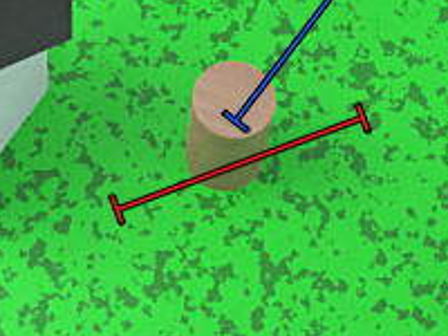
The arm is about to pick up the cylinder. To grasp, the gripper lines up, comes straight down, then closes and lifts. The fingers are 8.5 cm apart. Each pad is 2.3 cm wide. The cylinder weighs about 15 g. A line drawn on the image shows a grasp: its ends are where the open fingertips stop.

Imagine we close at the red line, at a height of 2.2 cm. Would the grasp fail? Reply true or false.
false
